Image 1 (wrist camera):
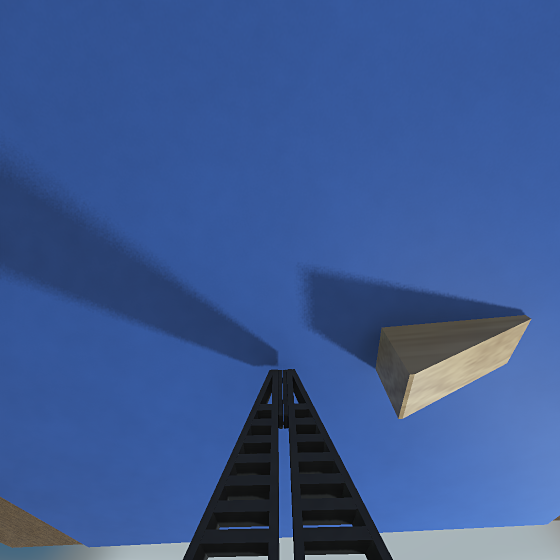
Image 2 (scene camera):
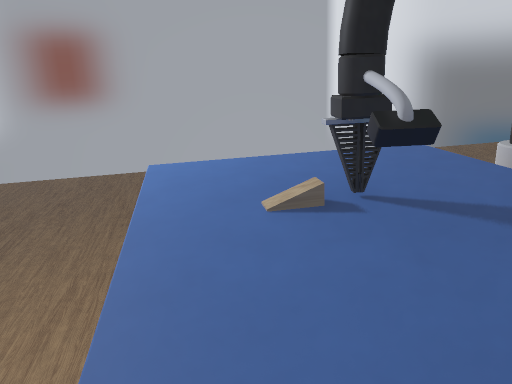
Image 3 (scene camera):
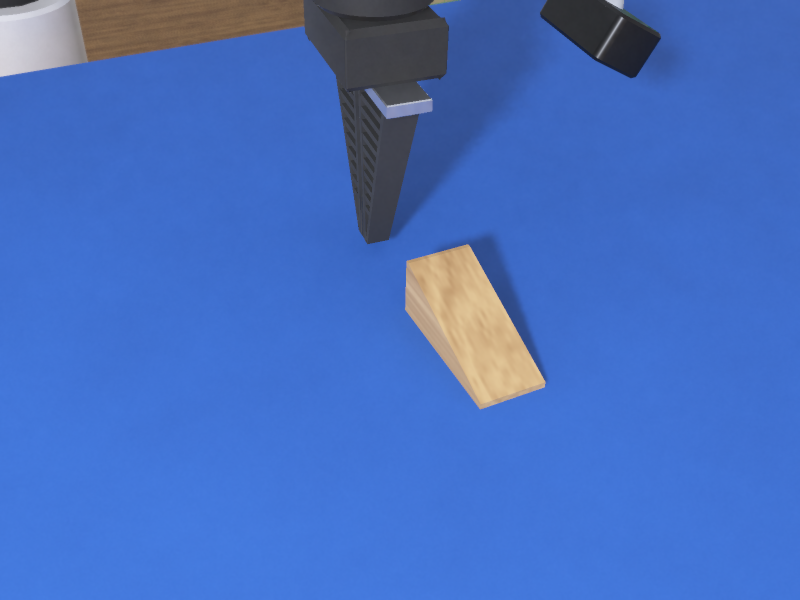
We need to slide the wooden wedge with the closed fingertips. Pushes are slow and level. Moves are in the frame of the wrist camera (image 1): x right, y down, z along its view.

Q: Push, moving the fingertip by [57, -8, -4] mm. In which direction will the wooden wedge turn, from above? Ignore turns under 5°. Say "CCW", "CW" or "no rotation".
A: no rotation

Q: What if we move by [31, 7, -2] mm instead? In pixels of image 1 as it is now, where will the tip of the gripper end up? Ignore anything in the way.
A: [340, 390]

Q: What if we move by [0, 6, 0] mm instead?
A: [282, 387]
